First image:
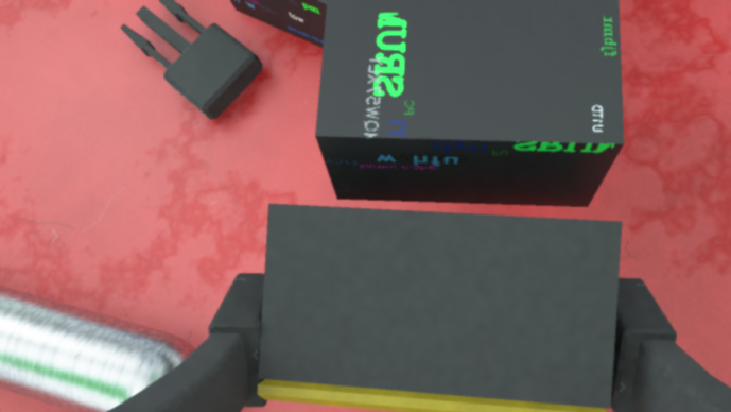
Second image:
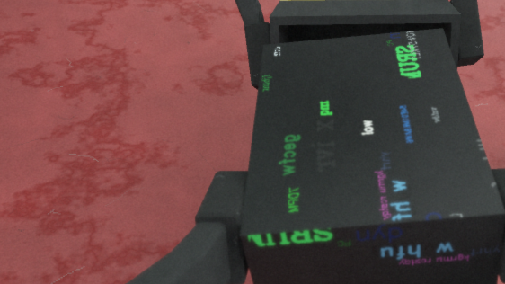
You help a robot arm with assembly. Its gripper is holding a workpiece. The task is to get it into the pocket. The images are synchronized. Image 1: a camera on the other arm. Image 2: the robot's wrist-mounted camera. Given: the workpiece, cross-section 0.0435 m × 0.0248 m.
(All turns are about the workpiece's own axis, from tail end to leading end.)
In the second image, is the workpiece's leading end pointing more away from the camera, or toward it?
Away

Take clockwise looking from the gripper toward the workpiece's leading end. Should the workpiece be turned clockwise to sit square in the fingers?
Yes

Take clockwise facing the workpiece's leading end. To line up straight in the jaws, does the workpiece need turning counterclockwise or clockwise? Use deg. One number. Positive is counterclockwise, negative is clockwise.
4

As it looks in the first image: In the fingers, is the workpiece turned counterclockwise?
No

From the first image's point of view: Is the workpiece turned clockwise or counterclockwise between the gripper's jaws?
Clockwise
